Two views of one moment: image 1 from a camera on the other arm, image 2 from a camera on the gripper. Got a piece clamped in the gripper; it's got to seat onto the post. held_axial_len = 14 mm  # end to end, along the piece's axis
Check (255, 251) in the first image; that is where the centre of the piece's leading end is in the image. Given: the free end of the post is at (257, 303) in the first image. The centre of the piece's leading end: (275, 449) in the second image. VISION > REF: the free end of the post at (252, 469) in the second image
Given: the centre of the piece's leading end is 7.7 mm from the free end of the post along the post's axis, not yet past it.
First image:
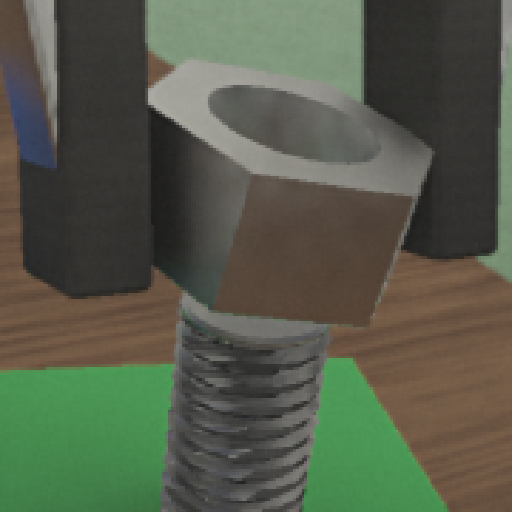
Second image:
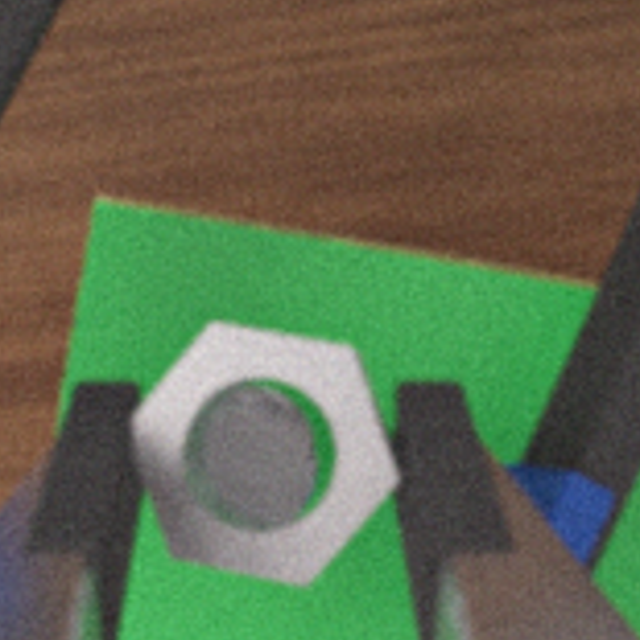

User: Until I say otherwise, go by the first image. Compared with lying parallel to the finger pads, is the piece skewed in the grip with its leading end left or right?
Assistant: left
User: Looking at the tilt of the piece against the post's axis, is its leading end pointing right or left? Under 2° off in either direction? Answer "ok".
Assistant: left
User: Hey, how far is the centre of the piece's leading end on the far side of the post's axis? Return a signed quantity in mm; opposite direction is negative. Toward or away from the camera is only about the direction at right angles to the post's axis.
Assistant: -4.3
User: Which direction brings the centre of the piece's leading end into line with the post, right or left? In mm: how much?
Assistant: 0.8 mm right
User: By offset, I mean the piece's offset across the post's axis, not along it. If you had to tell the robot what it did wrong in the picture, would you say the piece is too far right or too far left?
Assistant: I'd say it's too far left.
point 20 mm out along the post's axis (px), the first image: (281, 117)
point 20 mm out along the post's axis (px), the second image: (250, 495)
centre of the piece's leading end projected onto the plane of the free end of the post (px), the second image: (275, 442)
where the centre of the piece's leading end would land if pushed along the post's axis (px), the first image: (246, 321)
